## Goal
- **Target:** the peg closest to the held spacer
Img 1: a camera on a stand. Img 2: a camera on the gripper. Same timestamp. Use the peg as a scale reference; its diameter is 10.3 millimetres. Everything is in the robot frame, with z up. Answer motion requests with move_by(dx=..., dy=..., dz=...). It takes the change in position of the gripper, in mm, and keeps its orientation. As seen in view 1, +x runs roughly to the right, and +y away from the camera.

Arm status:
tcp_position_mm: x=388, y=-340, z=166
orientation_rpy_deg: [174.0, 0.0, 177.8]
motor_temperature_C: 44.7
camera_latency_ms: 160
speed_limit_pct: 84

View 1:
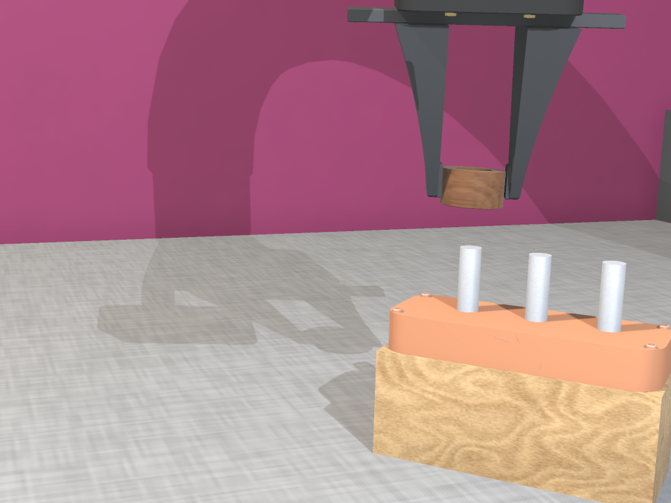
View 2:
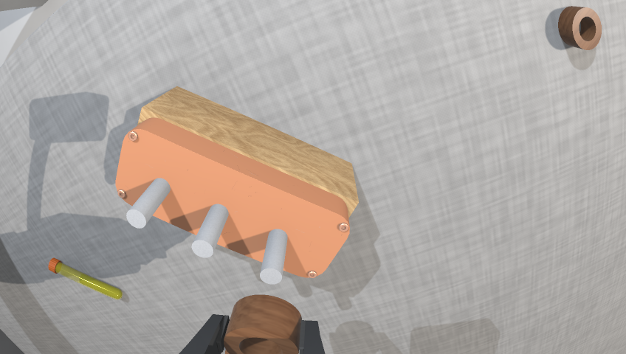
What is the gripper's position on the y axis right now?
-340 mm
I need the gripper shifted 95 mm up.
move_by(dx=0, dy=0, dz=95)
